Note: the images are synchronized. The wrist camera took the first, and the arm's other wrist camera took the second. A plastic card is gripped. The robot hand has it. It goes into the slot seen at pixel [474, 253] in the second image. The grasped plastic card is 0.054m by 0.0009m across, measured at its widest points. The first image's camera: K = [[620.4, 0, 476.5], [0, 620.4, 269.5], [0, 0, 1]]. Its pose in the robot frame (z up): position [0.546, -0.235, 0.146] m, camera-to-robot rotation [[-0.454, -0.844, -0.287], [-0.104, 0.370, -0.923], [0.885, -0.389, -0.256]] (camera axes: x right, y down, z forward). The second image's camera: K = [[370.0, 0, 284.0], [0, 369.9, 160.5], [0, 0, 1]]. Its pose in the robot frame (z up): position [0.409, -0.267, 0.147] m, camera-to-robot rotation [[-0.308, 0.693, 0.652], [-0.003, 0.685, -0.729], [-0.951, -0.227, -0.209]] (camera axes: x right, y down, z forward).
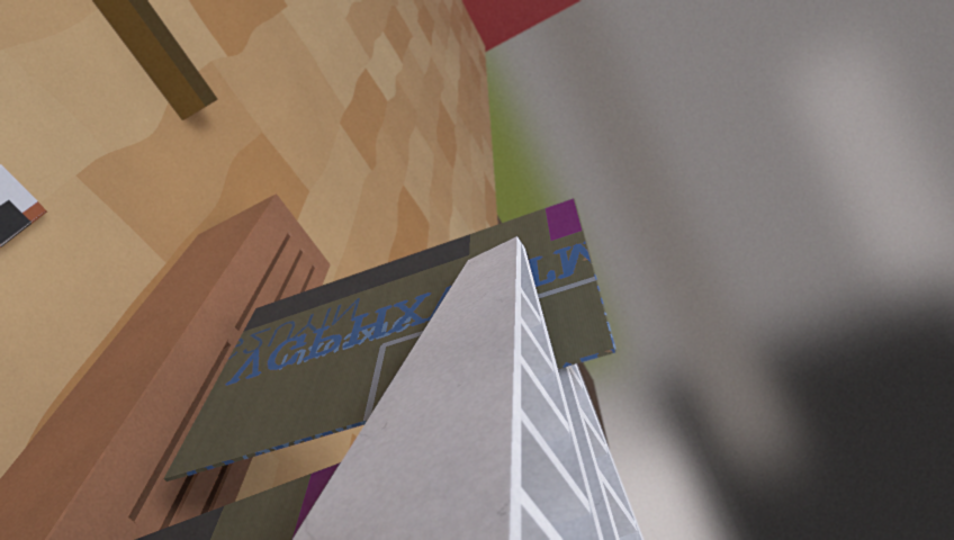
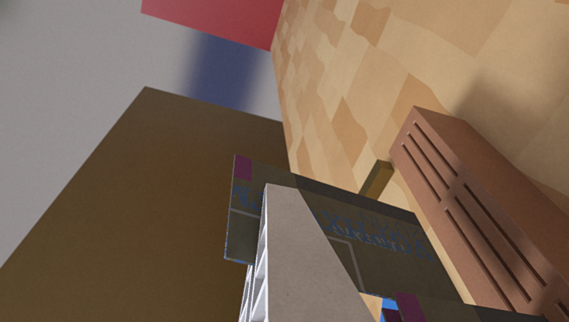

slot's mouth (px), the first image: (190, 416)
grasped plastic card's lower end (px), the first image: (217, 381)
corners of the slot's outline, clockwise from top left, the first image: (228, 342), (231, 346), (138, 516), (133, 512)
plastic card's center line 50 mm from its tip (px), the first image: (422, 315)
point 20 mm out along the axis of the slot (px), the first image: (258, 387)
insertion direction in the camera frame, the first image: [-0.88, 0.39, 0.26]
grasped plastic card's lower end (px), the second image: (438, 258)
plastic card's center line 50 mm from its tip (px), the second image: (326, 224)
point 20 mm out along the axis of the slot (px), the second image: (430, 244)
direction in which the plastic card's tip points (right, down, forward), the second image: [0.92, 0.31, 0.26]
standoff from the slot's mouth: 13 mm
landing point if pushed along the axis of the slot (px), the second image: (467, 263)
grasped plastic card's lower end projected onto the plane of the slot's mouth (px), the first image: (172, 401)
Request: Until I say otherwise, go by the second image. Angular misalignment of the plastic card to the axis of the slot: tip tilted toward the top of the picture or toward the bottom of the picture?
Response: down
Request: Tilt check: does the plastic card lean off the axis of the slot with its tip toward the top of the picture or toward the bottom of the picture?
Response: down
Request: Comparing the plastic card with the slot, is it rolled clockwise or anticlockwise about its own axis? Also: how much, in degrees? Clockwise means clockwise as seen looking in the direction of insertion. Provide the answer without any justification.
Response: 0 degrees
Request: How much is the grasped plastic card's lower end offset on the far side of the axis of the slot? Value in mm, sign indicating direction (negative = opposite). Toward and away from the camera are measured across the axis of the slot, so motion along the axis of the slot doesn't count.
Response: 3
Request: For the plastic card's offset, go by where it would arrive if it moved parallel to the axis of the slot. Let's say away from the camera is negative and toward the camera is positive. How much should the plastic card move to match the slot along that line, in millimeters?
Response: +3 mm
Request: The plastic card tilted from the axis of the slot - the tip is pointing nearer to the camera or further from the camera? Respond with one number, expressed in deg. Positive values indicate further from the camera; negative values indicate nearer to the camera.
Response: 4
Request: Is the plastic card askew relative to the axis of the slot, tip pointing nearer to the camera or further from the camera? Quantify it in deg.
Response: further, 4 degrees
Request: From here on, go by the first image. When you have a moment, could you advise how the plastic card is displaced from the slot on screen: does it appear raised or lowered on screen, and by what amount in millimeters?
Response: Raised, 5 mm
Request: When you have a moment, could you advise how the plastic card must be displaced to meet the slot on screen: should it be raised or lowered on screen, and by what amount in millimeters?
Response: Lowered, 5 mm
